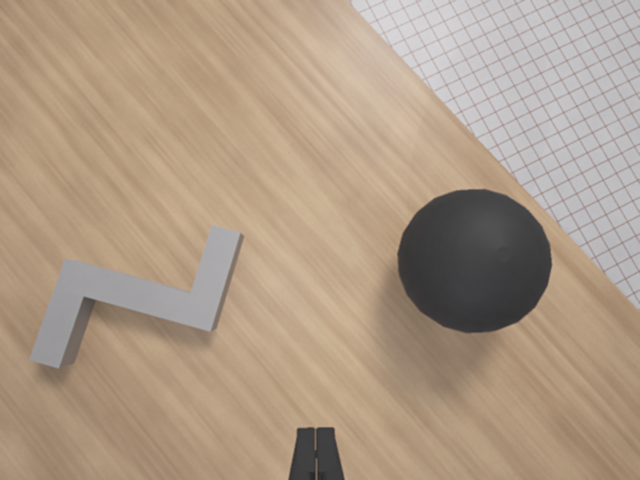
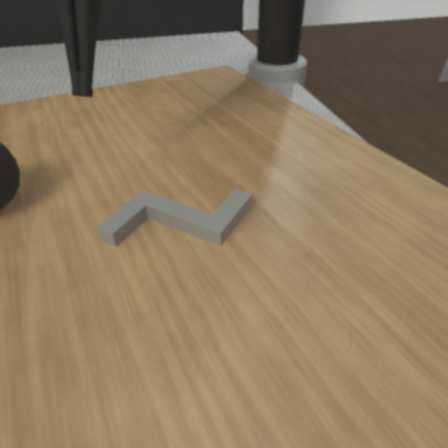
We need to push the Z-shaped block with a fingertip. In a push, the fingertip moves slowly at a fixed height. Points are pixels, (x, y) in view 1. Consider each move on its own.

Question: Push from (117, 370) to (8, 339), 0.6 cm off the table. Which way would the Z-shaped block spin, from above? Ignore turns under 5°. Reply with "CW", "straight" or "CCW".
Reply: CW

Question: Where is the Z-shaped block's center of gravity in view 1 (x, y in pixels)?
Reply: (142, 294)

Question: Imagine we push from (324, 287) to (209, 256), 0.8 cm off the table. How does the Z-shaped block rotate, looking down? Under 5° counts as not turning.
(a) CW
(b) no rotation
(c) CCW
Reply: c

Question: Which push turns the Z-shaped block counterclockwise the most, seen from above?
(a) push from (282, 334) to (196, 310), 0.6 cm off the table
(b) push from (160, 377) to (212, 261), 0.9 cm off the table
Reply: (b)

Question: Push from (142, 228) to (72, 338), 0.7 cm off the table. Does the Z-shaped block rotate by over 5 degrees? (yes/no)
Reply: yes

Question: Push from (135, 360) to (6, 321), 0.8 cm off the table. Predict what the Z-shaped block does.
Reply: It slides, and turns clockwise by about 25° (seen from above).

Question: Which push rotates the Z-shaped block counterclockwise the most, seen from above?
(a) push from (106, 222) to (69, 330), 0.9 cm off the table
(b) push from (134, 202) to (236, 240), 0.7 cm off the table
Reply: (a)

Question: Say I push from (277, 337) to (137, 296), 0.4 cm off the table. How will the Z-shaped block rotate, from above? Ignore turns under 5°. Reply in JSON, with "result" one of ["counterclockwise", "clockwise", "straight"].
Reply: {"result": "straight"}
